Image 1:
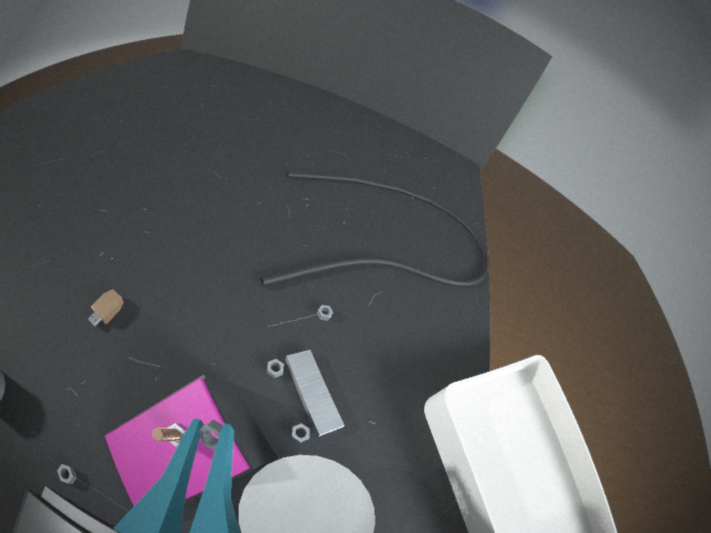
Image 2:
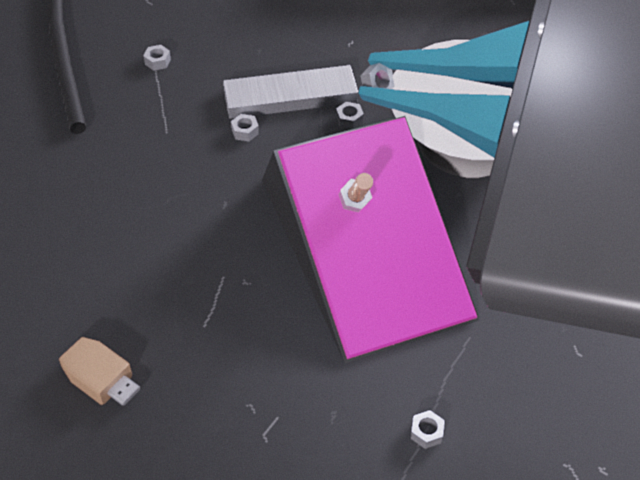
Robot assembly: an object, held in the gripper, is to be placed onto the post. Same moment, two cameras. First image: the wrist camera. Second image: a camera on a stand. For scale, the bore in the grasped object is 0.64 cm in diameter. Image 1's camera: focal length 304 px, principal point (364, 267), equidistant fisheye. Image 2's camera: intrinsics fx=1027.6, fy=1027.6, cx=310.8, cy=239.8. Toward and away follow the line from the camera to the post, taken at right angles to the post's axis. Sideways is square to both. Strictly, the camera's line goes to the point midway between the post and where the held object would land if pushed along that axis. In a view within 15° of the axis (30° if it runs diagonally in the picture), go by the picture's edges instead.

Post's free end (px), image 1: (156, 434)
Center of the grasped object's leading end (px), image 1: (217, 431)
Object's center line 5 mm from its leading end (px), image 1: (211, 438)
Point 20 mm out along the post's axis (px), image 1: (126, 432)
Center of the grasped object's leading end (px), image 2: (372, 82)
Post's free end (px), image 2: (364, 181)
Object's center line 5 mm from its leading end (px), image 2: (382, 79)
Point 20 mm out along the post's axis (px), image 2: (377, 161)
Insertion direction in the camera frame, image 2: [-0.15, 0.24, 0.96]
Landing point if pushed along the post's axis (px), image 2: (369, 88)
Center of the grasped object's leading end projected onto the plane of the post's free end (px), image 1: (223, 431)
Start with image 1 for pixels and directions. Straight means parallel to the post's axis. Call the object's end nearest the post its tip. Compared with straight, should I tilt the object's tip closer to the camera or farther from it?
Farther from the camera.
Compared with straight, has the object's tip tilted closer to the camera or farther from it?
Closer to the camera.
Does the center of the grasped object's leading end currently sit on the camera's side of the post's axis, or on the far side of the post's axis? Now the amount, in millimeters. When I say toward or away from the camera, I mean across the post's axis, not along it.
32.9 mm to the camera's side
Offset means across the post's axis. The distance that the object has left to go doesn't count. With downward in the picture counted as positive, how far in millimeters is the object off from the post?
-1.2 mm
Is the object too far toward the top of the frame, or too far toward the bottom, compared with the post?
Too far toward the top
